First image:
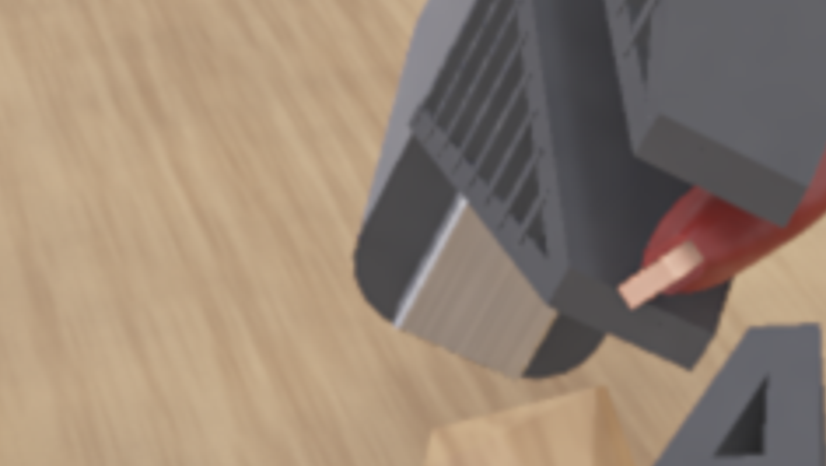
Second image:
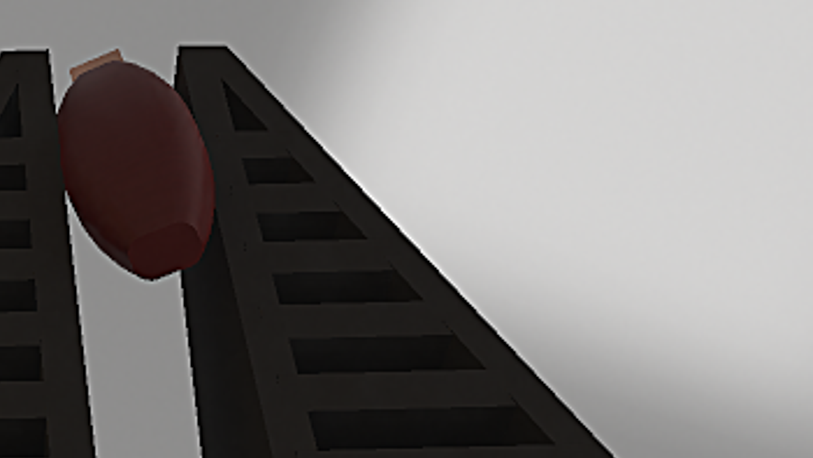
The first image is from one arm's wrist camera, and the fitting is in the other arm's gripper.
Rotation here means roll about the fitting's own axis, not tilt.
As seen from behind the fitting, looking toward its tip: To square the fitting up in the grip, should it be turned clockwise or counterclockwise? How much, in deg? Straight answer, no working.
Clockwise, 22°
